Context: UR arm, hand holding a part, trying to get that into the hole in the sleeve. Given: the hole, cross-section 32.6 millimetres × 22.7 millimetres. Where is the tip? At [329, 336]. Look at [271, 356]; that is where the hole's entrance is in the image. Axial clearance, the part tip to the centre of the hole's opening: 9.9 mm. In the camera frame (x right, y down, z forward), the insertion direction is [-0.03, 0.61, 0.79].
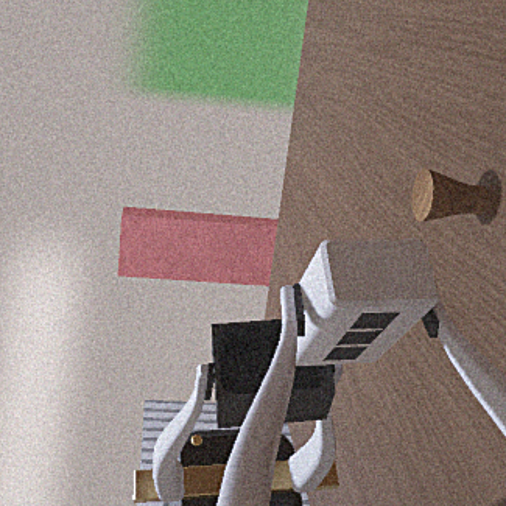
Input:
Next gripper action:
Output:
Tilt the part's back end 9° left and 6° away from the camera, pivoting on its tip. Shift the part 15.9 mm left and 5.7 mm toward the camera. Then slide it straight in.
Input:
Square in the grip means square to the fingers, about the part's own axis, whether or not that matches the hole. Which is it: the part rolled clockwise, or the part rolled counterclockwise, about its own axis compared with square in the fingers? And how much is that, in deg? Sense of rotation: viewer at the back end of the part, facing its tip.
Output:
counterclockwise, 6°
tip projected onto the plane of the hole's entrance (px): [325, 351]
